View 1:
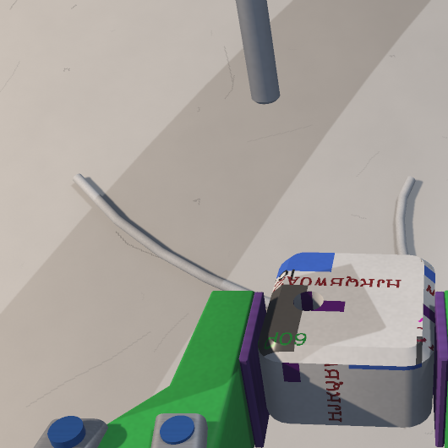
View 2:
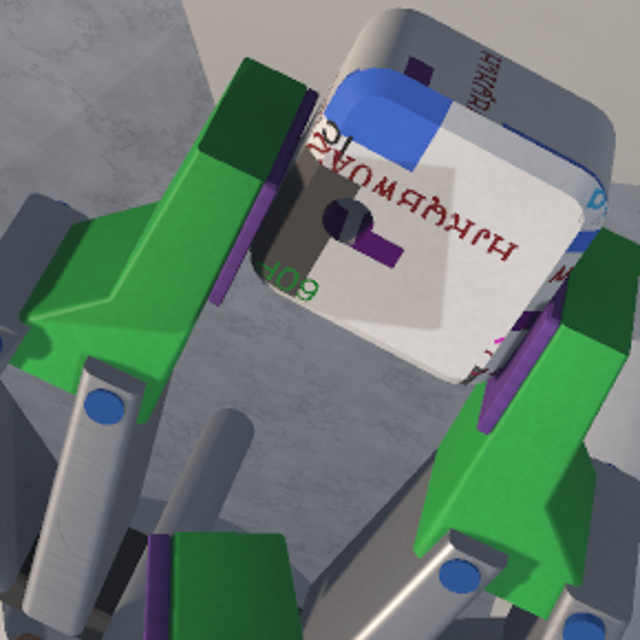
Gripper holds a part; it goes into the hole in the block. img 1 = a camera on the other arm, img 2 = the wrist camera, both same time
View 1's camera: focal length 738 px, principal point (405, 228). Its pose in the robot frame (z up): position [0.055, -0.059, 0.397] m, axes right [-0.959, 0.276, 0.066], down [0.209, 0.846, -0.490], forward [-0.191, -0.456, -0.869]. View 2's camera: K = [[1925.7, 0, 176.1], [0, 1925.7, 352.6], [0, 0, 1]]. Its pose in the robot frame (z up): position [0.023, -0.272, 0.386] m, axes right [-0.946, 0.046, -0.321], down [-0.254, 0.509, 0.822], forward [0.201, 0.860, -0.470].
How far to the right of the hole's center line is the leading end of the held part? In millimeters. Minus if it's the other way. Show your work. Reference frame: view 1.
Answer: Tip at (266, 99), hole at (308, 301)
Gap along the axis ≈ 38.2 mm
Pushed straight in, it lands at (289, 302)
Its miss has a component of 19.3 px left
Scale that way ≈ 5.83 px/mm
Offset = 19.3 / 5.83 = 3.3 mm
Answer: -3.3
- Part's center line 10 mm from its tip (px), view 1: (256, 31)
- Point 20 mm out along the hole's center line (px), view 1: (299, 204)
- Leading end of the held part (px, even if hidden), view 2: (232, 425)
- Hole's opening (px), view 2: (347, 221)
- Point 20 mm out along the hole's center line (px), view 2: (310, 325)
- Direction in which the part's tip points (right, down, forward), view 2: [0.27, -0.50, 0.82]
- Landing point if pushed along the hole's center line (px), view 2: (316, 210)
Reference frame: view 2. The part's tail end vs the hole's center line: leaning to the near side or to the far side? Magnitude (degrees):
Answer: Near side, 1°
